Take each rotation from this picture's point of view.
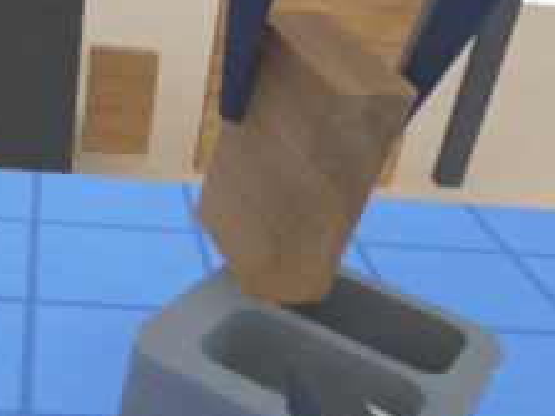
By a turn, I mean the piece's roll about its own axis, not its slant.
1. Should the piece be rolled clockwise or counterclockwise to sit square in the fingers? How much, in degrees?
27.4° clockwise
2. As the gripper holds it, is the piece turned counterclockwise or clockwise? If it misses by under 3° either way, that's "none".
Counterclockwise
